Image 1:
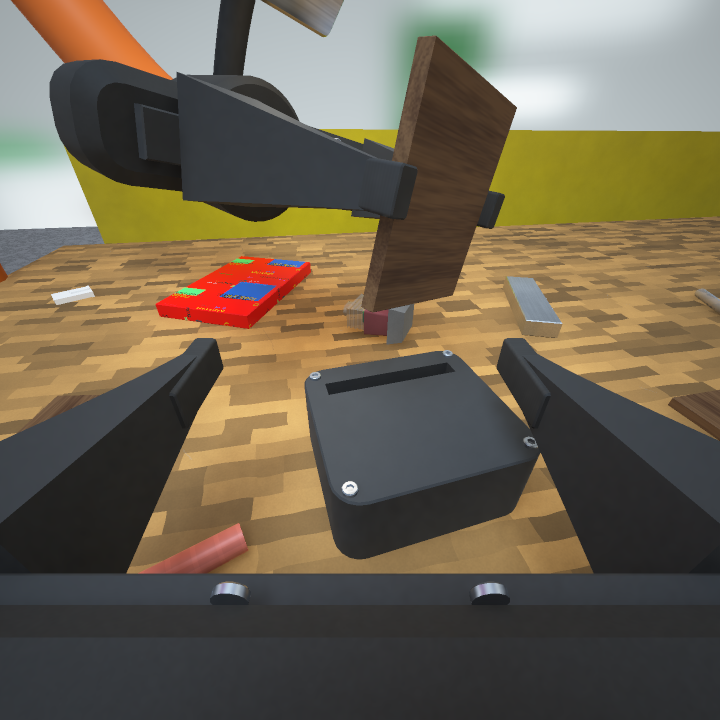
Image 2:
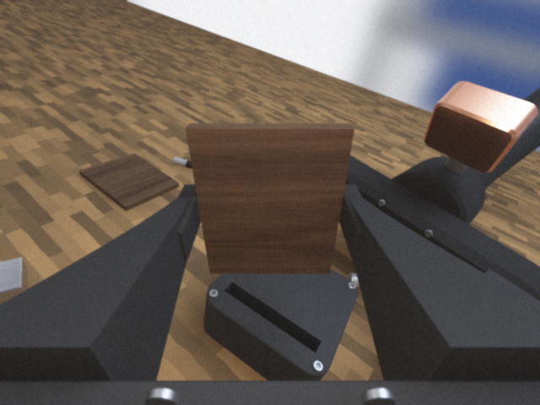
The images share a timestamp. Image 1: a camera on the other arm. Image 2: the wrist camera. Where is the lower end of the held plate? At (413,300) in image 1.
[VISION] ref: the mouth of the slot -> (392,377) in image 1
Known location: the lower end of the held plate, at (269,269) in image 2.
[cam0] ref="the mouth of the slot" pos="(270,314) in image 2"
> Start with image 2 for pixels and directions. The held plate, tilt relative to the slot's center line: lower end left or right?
right
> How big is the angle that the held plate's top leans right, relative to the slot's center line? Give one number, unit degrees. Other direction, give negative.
-12.3
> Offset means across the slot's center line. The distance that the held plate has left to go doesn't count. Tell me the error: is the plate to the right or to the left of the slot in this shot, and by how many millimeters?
To the left, 8 millimeters
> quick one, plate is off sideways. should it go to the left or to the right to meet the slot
to the right
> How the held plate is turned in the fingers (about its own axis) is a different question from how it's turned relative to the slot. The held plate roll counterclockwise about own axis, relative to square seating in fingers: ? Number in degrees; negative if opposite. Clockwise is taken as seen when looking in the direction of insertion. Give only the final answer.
0.0
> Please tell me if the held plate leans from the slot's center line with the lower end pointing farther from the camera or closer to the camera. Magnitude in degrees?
1.0 degrees closer
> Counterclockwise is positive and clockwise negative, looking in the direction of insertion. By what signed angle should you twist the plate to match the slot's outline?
-30.3°
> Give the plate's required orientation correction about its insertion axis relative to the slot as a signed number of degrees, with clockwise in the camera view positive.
30.3°
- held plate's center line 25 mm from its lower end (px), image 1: (432,233)
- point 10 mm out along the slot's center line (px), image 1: (393,358)
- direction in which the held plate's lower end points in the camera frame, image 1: [-0.20, 0.86, 0.47]
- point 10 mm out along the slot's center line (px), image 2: (274,304)
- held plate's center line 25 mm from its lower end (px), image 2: (269,228)
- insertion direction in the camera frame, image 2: [-0.20, 0.78, 0.60]
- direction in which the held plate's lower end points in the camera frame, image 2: [0.00, 0.84, 0.55]
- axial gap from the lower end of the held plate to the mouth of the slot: 34 mm
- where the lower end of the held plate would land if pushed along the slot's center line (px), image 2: (257,309)
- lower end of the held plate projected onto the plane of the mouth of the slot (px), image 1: (406,372)
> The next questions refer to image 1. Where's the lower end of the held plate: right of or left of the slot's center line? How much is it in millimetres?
6 mm right
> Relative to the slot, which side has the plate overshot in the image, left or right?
Right
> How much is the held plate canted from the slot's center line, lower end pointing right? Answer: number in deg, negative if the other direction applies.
-10.1
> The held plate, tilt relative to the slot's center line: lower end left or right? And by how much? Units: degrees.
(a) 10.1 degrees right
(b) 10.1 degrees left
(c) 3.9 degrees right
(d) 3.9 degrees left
b
